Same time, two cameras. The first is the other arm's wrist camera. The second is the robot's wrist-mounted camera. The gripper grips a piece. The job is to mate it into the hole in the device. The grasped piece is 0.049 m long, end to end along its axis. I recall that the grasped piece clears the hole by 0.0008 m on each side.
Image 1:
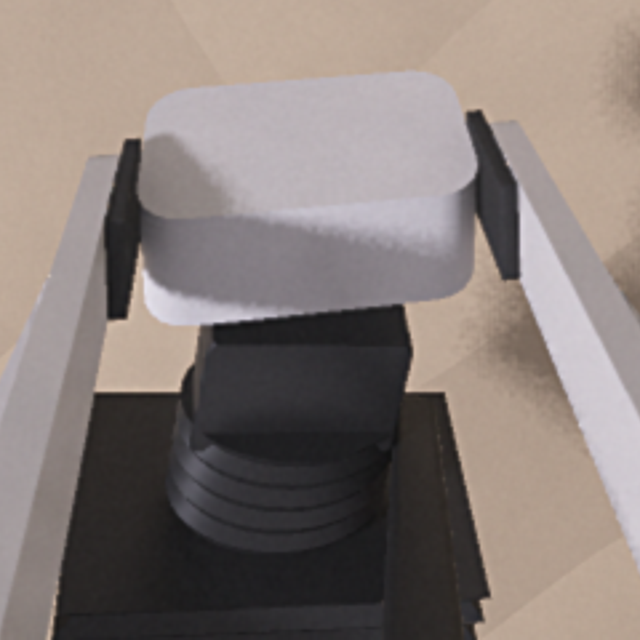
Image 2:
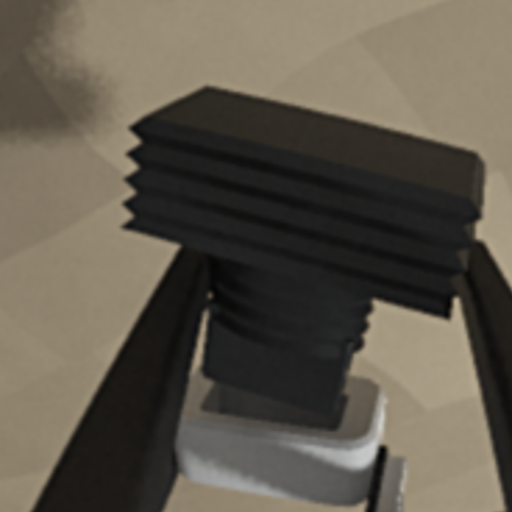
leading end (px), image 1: (310, 309)
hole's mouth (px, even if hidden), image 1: (311, 255)
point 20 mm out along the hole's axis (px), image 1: (314, 380)
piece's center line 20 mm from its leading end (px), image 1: (286, 431)
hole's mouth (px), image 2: (274, 402)
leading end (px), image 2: (273, 382)
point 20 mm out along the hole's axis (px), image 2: (272, 313)
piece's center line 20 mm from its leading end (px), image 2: (290, 290)
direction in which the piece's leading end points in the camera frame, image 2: [-0.19, 0.87, 0.46]
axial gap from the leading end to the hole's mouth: 6.3 mm
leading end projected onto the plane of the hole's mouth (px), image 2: (274, 409)
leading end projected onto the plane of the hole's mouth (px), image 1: (309, 268)

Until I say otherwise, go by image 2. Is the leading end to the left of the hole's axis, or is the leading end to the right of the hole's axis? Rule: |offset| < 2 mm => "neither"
neither

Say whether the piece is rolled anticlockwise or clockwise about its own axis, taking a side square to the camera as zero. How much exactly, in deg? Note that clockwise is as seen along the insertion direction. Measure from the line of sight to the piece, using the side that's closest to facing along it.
10° clockwise

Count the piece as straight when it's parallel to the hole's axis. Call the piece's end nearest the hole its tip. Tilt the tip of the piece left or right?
Right

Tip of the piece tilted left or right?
Left

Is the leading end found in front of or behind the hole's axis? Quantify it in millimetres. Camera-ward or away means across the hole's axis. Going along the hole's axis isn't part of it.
2.1 mm in front

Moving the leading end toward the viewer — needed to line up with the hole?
no

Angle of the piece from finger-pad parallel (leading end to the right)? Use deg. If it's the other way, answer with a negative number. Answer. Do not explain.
-11

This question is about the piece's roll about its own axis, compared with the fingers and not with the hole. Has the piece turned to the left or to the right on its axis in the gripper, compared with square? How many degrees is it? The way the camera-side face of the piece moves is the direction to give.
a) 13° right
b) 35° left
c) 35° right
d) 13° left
d

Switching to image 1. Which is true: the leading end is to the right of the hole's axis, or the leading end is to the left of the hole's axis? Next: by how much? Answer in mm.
0.4 mm left

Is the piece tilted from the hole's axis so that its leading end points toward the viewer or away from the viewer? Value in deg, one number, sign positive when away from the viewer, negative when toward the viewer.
-1
